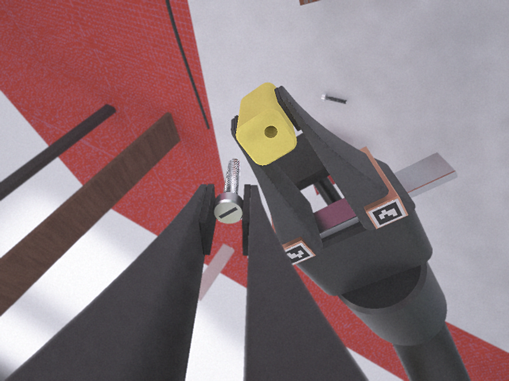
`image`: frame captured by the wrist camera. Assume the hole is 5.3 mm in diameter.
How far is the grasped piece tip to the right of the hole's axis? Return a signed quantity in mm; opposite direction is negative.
-14.0
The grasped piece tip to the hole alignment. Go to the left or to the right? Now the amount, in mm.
Right, 14.0 mm
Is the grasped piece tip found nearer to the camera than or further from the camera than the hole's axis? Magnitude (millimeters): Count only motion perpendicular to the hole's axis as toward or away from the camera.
Further, 8.6 mm
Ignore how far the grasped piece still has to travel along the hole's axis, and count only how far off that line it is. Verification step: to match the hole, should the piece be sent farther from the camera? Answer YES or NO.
NO
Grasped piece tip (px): (234, 163)
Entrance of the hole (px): (270, 132)
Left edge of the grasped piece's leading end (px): (228, 163)
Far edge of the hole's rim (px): (270, 138)
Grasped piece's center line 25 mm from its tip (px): (229, 203)
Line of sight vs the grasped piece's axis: 30 degrees
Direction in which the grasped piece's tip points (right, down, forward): [0.01, -0.58, 0.82]
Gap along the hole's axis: 11.2 mm
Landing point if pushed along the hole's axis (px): (236, 150)
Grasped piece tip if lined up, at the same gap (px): (272, 144)
